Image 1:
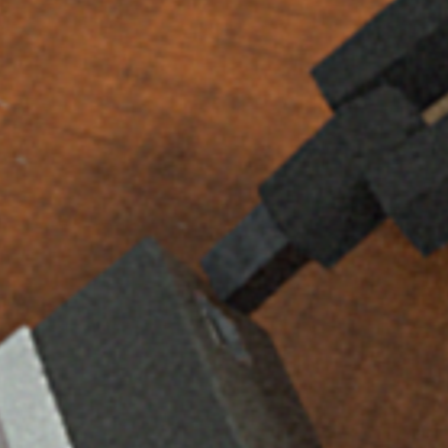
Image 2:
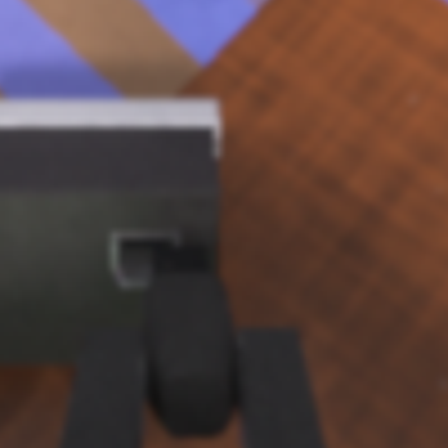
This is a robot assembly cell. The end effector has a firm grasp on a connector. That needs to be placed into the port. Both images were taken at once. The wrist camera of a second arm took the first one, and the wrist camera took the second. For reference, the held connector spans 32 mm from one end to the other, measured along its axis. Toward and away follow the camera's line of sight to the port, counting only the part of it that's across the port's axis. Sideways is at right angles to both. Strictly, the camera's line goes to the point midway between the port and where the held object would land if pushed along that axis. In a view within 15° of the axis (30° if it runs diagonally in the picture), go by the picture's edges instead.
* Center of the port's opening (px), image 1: [224, 330]
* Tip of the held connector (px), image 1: [225, 292]
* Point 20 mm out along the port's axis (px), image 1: [349, 235]
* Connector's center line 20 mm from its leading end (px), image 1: [340, 186]
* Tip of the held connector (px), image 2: [179, 267]
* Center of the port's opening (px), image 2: [144, 258]
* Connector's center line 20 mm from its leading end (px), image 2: [189, 346]
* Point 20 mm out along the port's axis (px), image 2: [141, 345]
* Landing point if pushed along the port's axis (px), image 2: [179, 259]
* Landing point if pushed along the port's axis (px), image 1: [211, 303]

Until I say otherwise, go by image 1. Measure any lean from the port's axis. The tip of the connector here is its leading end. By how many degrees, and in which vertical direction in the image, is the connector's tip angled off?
5.0° down

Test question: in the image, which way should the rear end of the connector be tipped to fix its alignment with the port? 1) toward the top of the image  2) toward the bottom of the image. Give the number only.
2

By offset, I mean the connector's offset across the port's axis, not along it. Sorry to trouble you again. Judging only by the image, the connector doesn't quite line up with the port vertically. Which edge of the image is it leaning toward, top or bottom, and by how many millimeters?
Top, 3.8 mm

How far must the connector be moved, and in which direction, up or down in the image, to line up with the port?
3.8 mm down

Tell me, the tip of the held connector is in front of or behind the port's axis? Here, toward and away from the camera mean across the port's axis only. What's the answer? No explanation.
Behind

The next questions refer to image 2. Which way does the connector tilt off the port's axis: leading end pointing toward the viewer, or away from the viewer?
Away

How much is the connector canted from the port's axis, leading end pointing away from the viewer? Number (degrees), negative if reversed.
4.4
